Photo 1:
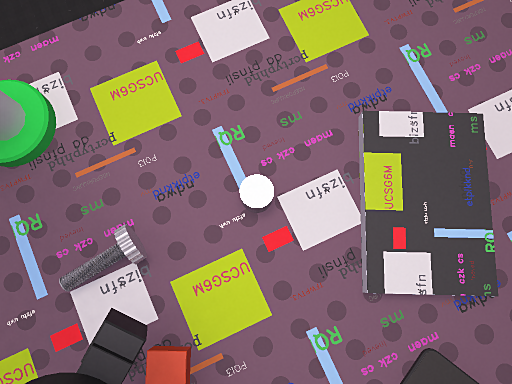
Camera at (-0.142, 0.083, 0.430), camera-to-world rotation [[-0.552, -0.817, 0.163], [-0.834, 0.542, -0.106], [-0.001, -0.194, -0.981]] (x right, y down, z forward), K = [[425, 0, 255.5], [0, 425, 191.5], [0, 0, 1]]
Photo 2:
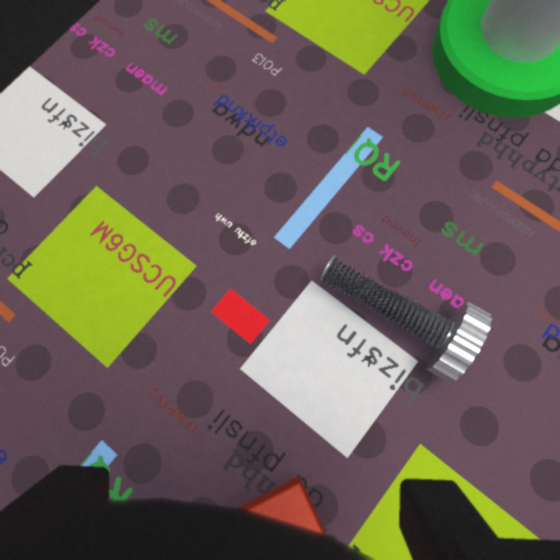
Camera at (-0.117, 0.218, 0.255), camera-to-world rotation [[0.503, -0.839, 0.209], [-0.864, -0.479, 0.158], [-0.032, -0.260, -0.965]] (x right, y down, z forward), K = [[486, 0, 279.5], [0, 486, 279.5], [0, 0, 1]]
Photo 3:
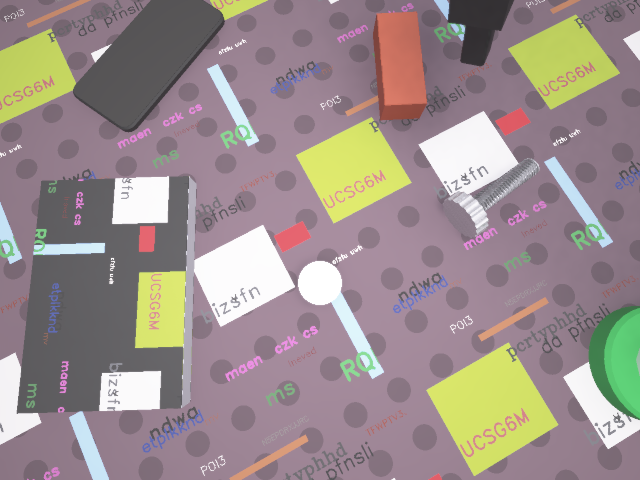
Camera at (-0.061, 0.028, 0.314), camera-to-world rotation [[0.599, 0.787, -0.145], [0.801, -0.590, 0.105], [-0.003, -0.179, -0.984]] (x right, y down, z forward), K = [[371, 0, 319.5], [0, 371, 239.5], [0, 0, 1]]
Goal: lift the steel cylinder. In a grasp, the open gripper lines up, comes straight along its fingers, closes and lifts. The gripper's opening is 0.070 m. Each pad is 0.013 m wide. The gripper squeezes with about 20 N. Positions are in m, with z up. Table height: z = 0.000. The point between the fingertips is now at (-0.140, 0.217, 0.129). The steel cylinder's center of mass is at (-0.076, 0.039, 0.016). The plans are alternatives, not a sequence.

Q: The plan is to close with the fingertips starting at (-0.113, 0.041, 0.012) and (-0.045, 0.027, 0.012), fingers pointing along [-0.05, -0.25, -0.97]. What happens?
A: It's held firmly, and lifts cleanly.

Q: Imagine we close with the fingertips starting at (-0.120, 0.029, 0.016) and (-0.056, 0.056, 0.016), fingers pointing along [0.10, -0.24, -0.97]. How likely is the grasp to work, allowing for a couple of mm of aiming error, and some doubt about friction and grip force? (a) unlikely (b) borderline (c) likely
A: c

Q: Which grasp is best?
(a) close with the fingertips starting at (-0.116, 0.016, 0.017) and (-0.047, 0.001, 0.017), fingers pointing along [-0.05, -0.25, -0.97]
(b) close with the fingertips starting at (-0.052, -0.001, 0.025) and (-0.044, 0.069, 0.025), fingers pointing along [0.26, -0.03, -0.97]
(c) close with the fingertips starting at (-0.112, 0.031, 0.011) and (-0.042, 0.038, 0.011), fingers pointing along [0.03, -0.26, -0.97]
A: (c)

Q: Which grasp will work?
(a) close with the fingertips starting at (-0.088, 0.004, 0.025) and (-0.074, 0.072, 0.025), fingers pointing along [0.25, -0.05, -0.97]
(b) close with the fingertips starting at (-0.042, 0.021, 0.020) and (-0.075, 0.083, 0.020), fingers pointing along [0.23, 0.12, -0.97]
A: (a)

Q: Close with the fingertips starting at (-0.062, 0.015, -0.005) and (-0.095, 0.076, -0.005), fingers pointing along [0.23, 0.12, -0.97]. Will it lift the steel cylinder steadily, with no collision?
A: No
